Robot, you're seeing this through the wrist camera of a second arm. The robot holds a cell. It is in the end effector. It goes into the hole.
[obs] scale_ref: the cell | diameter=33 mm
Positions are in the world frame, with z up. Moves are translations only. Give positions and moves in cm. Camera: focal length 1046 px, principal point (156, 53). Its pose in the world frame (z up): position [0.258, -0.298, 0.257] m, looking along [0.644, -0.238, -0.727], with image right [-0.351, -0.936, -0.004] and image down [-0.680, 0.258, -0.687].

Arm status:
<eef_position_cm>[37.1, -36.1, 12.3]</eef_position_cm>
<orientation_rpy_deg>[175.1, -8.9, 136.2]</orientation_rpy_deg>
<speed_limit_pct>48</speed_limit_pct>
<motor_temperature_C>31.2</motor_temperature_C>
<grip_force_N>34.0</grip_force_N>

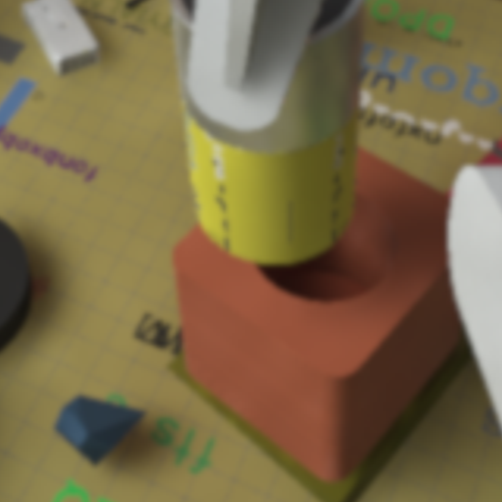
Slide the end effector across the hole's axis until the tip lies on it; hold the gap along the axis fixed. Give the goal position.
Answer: [37.6, -37.5, 12.3]
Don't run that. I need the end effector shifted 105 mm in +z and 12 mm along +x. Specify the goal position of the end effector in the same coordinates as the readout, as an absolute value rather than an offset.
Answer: [38.3, -36.1, 22.8]
